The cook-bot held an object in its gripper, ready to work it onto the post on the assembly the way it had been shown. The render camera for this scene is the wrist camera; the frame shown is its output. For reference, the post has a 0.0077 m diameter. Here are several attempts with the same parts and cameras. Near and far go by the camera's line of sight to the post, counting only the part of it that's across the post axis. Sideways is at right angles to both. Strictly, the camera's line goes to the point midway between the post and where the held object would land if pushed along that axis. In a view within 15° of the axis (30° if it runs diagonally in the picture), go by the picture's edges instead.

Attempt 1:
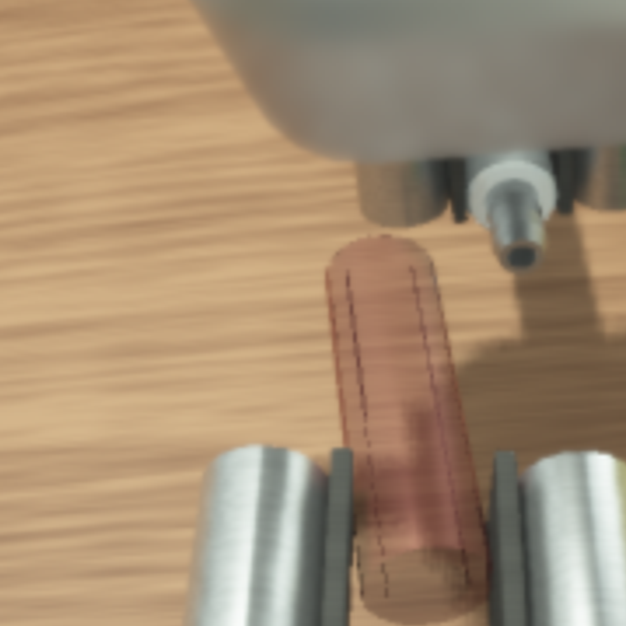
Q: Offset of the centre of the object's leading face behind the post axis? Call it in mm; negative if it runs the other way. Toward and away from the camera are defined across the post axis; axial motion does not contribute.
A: -12.0
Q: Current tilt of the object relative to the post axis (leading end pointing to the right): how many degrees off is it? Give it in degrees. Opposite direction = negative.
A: -4
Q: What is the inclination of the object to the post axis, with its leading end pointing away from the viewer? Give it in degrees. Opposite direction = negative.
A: -2
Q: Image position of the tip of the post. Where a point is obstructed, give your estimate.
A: (521, 257)
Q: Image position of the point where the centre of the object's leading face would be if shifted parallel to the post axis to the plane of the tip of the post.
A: (376, 200)

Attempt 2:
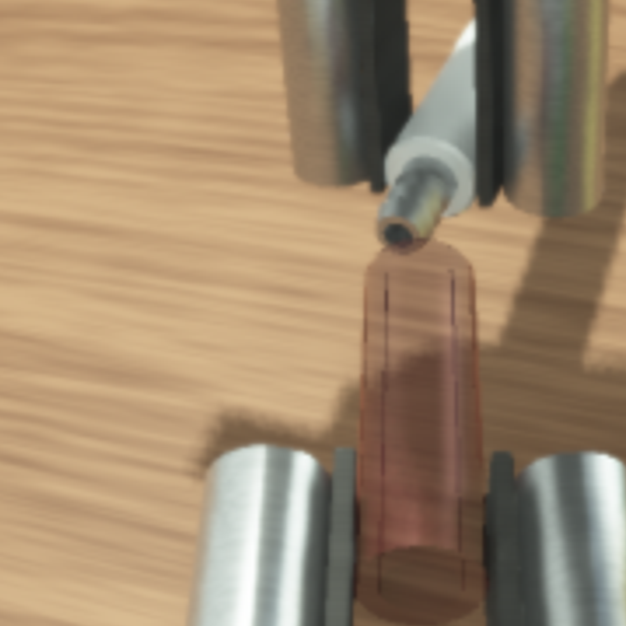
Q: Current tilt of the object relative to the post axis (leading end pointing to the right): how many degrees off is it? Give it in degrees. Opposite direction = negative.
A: -17
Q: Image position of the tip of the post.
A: (398, 235)
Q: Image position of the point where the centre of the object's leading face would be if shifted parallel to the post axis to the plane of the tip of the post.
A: (438, 244)

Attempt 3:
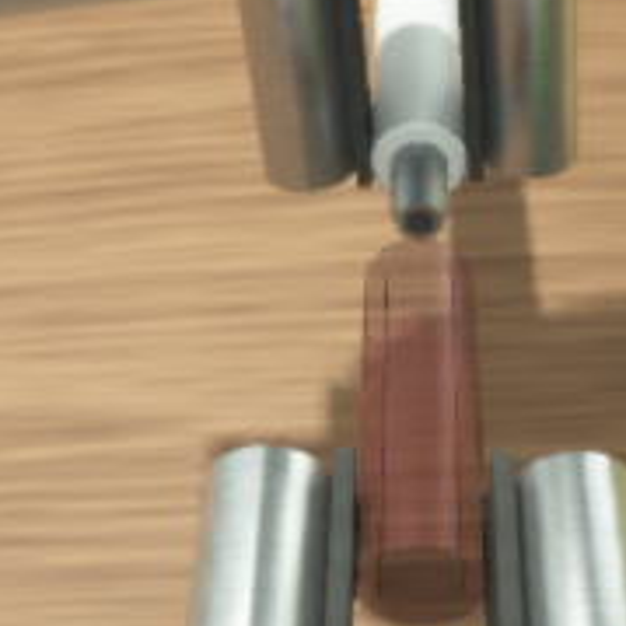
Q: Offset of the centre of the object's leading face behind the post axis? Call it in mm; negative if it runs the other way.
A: 0.0
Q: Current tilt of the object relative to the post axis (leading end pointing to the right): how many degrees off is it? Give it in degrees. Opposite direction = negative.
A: 0
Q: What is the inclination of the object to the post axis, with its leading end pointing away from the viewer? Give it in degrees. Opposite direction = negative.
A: 0
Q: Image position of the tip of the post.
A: (419, 222)
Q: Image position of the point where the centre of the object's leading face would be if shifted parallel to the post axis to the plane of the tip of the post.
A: (419, 222)

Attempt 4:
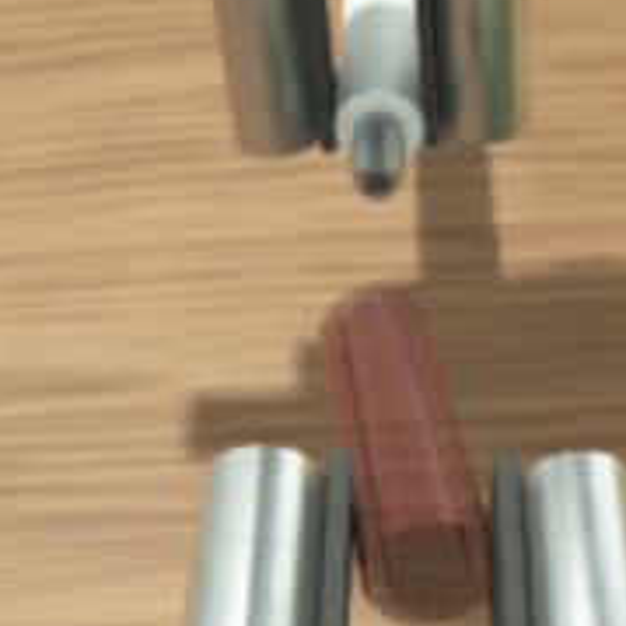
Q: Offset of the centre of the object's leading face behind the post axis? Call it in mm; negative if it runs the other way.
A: +3.6
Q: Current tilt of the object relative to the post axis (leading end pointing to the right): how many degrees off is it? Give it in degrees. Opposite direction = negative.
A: -8
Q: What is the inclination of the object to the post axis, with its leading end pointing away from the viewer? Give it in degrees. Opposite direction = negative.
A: +12
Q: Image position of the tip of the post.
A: (377, 183)
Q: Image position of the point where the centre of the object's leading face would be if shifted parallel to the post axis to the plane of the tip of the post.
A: (377, 204)

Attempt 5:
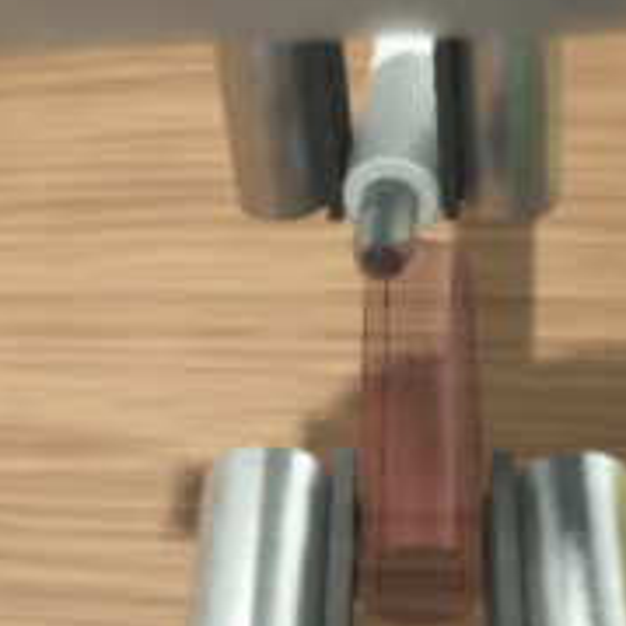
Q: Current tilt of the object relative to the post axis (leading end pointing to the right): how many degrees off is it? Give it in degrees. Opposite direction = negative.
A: -6
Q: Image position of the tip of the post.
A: (379, 261)
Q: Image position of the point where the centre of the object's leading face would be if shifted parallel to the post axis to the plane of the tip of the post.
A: (422, 265)

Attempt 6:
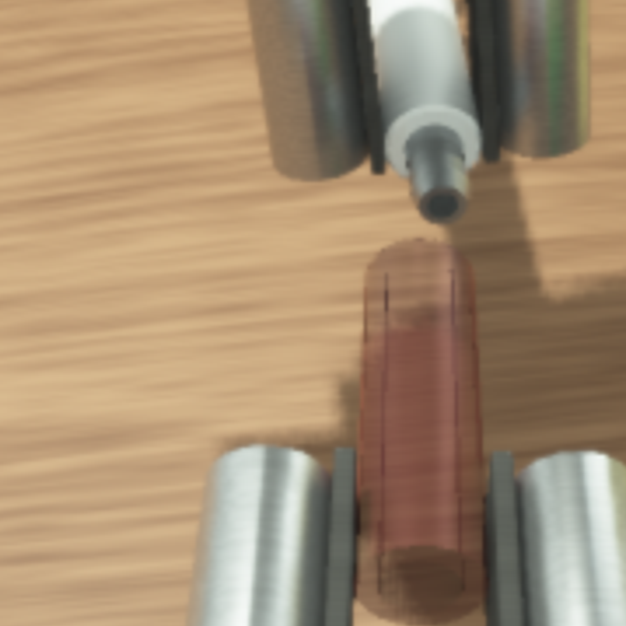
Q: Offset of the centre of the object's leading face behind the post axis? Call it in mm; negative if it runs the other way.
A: +3.2
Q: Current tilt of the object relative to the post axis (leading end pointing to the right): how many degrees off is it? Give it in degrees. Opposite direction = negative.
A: +4
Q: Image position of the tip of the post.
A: (442, 205)
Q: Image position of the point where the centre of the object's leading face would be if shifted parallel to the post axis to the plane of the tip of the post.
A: (413, 230)

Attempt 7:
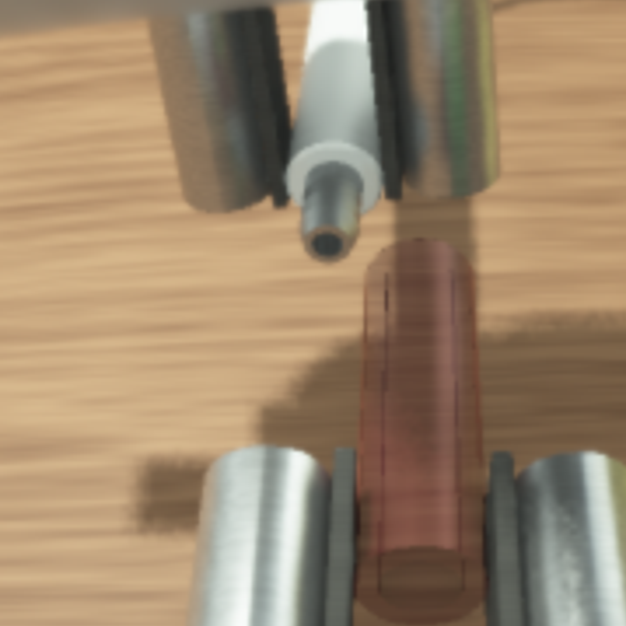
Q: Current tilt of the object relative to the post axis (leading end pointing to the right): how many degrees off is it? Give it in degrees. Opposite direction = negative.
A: -1
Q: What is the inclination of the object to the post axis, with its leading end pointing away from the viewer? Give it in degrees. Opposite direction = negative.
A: 0
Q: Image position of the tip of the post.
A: (327, 244)
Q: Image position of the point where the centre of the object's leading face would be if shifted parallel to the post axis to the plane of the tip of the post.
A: (420, 247)
